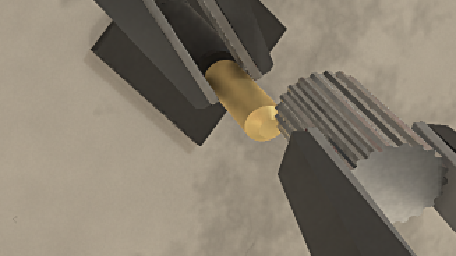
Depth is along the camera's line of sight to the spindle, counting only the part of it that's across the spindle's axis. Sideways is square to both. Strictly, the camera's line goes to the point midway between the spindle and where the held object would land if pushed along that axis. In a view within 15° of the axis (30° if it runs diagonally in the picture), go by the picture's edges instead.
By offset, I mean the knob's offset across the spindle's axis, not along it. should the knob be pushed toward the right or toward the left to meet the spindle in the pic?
toward the left

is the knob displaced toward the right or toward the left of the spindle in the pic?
toward the right

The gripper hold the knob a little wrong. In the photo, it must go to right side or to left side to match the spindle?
Left side

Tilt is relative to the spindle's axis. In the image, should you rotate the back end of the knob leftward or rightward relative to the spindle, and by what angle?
Rightward, 3°
